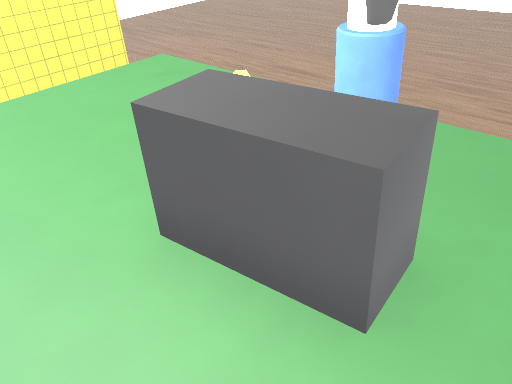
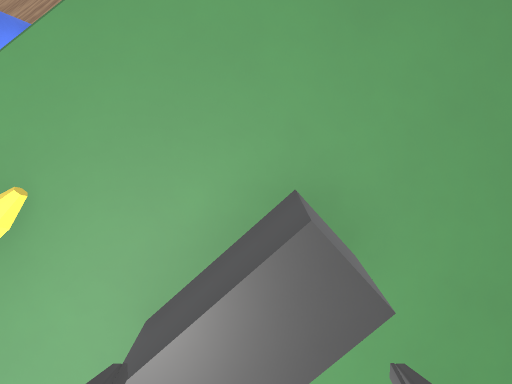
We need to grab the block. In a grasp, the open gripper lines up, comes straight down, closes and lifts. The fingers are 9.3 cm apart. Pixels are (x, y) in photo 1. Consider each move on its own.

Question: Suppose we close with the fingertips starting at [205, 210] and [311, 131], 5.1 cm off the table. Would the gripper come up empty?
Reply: No.

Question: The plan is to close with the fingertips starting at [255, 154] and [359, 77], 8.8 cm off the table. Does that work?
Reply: No.

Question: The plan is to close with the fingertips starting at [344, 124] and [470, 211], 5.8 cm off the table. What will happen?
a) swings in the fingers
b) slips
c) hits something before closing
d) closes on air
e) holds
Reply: b
